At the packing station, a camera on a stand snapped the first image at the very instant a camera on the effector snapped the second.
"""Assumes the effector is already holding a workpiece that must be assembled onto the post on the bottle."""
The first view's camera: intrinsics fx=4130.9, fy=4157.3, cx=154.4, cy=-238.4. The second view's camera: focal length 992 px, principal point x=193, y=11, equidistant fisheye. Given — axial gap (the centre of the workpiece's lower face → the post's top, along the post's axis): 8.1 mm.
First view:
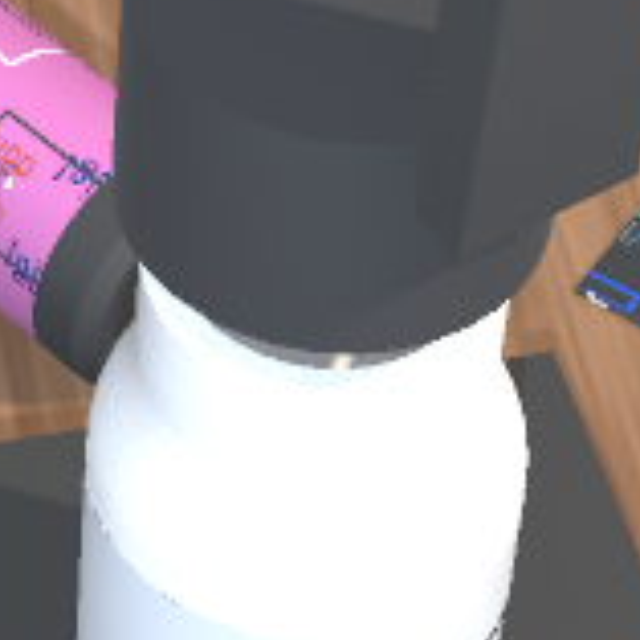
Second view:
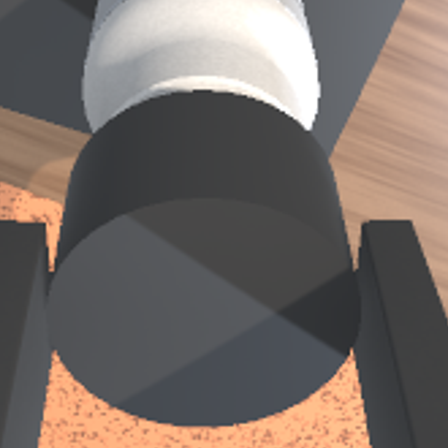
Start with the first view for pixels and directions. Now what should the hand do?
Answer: It's lined up and straight, so guide it straight on.
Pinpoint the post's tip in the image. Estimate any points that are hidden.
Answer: x=326, y=252
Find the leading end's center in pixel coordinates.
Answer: x=332, y=187
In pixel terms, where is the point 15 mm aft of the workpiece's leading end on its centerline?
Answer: x=345, y=62
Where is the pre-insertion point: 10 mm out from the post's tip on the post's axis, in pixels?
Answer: x=334, y=172
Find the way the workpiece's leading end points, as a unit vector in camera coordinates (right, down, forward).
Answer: [-0.04, 0.76, 0.65]
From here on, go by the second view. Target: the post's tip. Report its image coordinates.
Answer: x=202, y=174
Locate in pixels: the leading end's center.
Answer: x=202, y=206
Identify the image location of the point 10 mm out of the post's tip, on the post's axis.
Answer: x=202, y=214
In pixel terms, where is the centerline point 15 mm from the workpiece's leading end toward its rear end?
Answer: x=203, y=274
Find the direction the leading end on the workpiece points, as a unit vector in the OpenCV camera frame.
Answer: [0.00, -0.42, 0.91]
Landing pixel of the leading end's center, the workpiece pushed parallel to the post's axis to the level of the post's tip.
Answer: x=201, y=174
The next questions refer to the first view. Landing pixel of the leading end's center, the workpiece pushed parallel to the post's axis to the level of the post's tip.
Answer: x=326, y=252
